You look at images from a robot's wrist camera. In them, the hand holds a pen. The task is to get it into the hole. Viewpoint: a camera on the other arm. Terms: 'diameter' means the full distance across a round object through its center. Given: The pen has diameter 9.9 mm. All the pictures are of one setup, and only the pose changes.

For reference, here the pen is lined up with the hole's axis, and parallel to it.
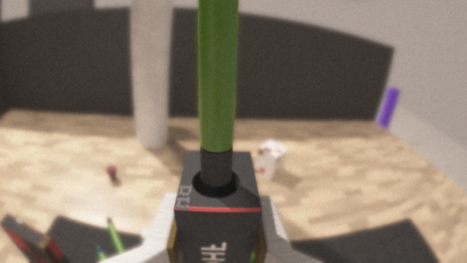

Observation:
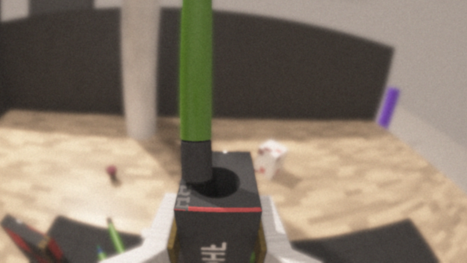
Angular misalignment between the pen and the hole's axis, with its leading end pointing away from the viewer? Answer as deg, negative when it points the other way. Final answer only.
-20
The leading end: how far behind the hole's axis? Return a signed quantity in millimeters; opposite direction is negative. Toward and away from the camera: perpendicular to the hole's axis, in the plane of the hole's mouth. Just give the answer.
-0.6
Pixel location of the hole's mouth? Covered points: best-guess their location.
[216, 181]
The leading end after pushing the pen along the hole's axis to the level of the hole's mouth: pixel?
[197, 182]
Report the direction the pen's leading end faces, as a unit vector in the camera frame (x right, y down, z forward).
[0.00, 1.00, 0.04]

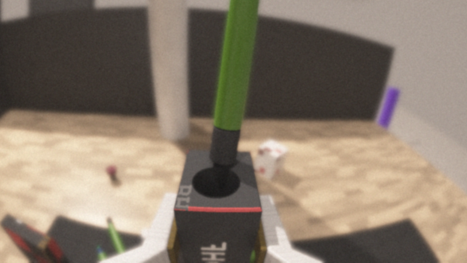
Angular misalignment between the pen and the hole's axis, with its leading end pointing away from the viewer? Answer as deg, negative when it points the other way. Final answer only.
-10
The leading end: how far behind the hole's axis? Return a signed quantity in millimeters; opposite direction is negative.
10.4
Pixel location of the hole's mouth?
[216, 181]
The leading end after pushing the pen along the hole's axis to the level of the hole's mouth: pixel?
[222, 162]
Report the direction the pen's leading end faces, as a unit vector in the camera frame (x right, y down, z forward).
[-0.13, 0.97, 0.22]

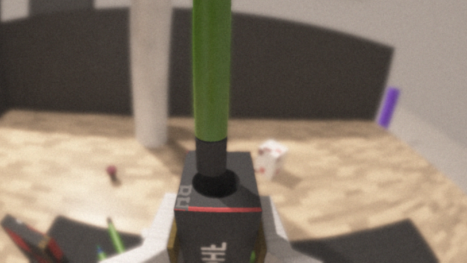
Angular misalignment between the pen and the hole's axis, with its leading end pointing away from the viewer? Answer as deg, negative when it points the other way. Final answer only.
0
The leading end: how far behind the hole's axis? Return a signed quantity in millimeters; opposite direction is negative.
2.1
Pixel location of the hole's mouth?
[216, 181]
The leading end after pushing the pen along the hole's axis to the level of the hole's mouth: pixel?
[211, 177]
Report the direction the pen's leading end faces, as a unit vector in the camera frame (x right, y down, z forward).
[-0.01, 0.92, 0.38]

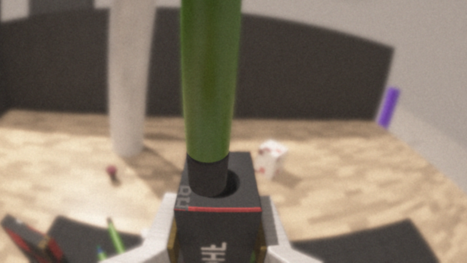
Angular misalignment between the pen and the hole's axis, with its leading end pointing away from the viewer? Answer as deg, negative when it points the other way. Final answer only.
10
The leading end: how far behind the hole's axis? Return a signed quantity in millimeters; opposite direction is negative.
-11.1
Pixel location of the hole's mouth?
[216, 181]
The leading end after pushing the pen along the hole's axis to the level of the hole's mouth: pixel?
[207, 205]
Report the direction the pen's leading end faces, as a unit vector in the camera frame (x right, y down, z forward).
[-0.04, 0.84, 0.54]

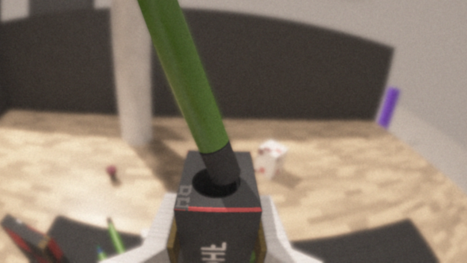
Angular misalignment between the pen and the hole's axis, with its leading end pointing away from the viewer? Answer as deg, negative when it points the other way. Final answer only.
0
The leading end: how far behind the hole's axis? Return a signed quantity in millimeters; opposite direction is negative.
0.7
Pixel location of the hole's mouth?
[216, 181]
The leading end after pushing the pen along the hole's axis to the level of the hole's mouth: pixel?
[226, 180]
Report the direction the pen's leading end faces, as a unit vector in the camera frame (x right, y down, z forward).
[0.32, 0.88, 0.35]

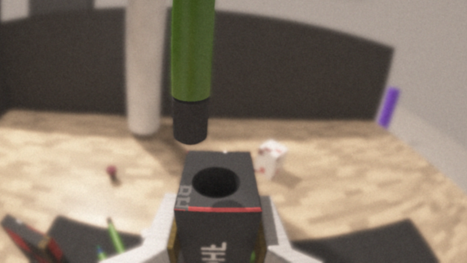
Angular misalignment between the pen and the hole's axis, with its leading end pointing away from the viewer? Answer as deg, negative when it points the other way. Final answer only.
4
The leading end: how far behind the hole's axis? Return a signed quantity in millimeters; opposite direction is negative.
-0.2
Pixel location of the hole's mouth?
[216, 181]
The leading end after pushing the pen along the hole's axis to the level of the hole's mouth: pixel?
[192, 182]
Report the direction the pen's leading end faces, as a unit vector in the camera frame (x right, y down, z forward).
[-0.07, 0.89, 0.45]

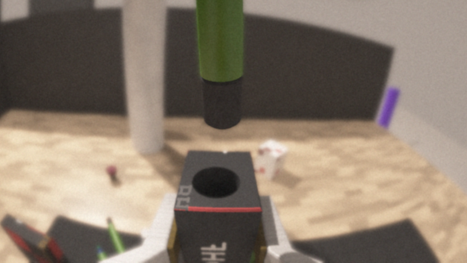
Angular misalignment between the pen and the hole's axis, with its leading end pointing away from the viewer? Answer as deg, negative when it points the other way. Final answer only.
10
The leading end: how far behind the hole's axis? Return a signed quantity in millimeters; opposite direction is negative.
-3.0
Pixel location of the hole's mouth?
[216, 181]
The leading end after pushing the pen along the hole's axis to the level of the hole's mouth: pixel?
[220, 187]
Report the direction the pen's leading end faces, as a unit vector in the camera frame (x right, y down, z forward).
[0.03, 0.84, 0.54]
